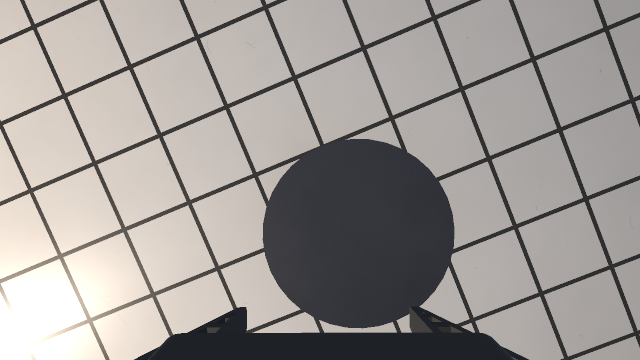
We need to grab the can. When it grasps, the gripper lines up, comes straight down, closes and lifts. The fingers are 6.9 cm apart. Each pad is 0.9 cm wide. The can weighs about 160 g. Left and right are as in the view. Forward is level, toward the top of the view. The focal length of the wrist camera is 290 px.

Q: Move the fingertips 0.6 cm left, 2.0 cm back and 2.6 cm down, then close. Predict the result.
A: The fingers miss it, and close on air.

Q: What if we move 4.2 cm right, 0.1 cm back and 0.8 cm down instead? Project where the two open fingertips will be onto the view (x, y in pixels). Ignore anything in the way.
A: (343, 309) and (498, 309)

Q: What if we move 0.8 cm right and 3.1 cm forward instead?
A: (265, 246) and (430, 244)

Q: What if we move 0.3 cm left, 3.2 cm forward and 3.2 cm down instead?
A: (256, 226) and (386, 225)

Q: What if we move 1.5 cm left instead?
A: (211, 317) and (373, 316)

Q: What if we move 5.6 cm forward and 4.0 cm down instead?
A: (265, 180) and (390, 179)

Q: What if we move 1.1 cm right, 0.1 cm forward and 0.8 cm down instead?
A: (276, 305) and (429, 304)
